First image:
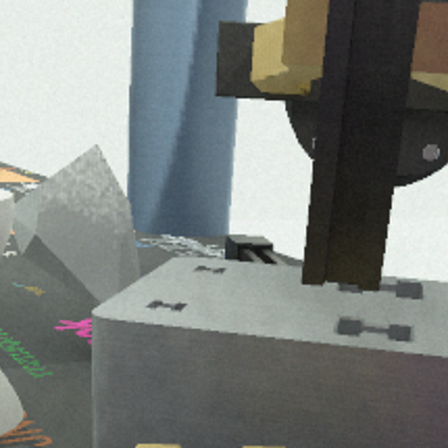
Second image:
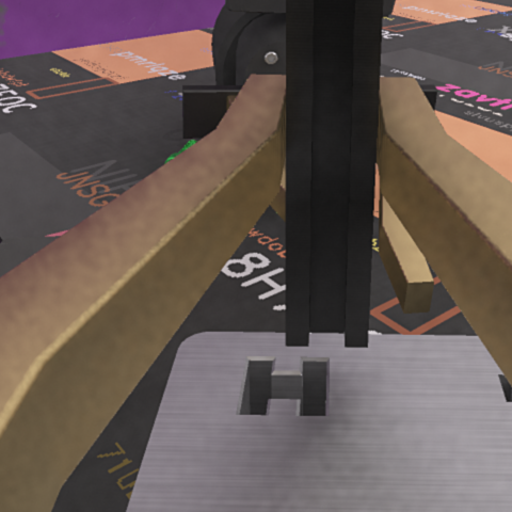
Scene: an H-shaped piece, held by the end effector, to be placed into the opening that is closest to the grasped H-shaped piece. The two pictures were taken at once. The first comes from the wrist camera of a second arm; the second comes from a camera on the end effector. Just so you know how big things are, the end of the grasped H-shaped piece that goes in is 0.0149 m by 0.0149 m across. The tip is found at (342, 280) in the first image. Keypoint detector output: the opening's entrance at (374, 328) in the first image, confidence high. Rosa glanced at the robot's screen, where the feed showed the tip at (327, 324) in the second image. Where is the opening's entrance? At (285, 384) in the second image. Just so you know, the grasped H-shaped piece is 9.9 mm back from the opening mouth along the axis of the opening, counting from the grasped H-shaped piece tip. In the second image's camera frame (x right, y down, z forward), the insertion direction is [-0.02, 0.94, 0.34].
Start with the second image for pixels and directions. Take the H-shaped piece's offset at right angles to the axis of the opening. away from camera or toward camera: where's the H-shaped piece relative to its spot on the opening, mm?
away from camera, 4.8 mm

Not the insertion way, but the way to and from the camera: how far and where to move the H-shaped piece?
4.8 mm closer to the camera

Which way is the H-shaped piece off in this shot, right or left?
It's off to the right.

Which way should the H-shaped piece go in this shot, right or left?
It should go left.

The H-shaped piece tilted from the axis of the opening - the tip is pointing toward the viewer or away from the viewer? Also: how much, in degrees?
Toward, 1°
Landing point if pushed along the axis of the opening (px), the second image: (326, 367)
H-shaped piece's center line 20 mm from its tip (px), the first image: (355, 171)
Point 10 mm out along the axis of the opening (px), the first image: (381, 279)
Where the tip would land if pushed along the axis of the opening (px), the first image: (336, 330)
